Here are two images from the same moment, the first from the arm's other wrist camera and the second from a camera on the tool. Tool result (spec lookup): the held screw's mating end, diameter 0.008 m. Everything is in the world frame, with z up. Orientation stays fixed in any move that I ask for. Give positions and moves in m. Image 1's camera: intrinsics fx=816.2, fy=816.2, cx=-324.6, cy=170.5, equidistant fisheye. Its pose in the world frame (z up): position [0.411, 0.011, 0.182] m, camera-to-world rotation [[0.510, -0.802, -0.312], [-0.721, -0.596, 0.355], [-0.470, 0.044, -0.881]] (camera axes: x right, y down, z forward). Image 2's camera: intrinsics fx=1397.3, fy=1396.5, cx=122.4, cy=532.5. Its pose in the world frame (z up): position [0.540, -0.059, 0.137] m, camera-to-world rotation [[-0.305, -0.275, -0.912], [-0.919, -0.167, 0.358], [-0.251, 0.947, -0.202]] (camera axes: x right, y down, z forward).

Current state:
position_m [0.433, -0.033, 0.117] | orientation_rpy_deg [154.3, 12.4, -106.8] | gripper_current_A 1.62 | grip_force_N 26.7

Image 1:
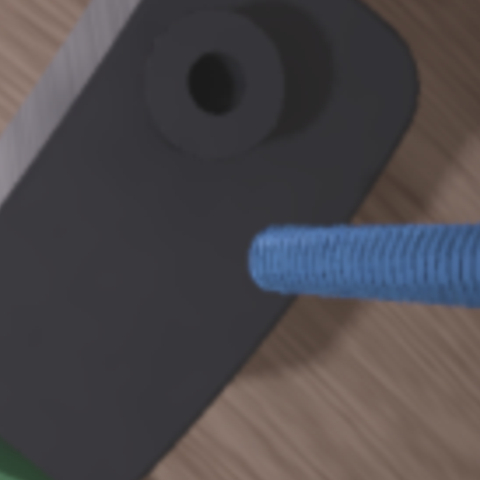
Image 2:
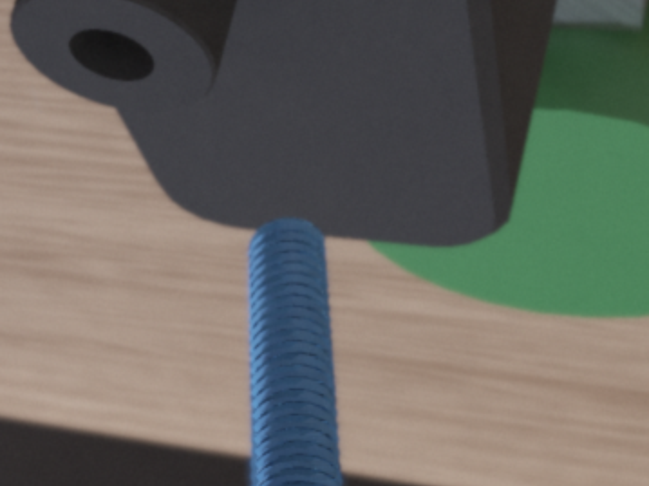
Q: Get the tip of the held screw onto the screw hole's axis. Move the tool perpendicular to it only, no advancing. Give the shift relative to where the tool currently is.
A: [0.014, 0.017, 0.000]
